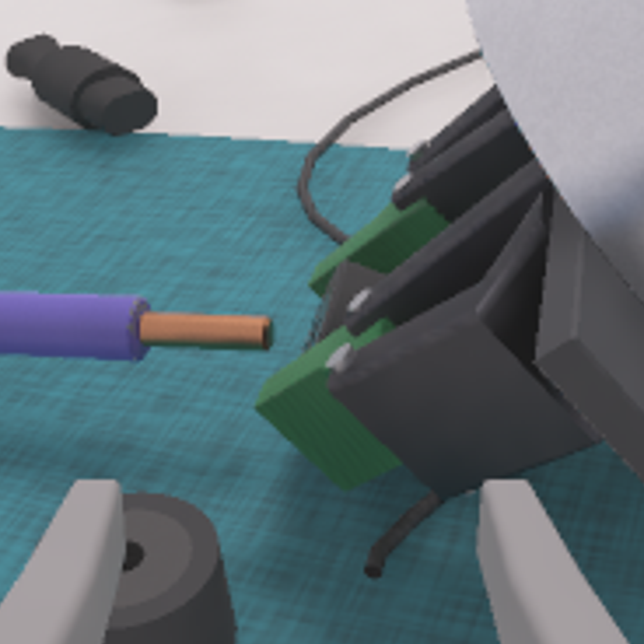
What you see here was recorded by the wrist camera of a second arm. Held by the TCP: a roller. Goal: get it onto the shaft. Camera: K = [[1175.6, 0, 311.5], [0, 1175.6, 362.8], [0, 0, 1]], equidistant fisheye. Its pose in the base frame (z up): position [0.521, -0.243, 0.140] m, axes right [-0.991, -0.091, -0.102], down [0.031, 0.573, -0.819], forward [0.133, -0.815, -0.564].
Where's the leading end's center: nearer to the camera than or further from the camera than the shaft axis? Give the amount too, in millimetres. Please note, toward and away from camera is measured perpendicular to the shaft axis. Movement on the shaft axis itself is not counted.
Hard to tell from this view: probably between 9.0 mm nearer and 1.0 mm further. I'd look again from closer, or from another side.
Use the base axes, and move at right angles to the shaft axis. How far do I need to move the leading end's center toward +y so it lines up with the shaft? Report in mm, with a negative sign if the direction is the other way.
-3.0
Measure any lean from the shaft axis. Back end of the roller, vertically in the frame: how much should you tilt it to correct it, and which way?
18°, up
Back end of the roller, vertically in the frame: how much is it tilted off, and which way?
18°, down
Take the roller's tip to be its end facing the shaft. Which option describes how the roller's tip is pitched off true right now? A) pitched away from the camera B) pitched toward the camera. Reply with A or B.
B
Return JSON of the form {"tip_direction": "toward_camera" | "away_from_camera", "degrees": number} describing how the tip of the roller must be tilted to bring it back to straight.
{"tip_direction": "away_from_camera", "degrees": 18}
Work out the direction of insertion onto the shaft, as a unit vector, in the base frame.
[0.99, -0.14, 0.00]
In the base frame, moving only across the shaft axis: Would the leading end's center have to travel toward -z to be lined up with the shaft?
yes
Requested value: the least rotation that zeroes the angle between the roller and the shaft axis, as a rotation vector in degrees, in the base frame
[3, 25, -4]
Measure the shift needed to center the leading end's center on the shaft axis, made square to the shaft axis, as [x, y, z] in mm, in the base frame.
[-0.4, -3.0, -1.8]
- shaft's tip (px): (271, 334)
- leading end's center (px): (312, 337)
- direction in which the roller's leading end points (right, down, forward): [-0.93, -0.35, -0.08]
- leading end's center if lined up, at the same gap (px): (317, 336)
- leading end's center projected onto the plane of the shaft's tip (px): (265, 335)
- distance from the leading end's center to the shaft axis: 3.5 mm
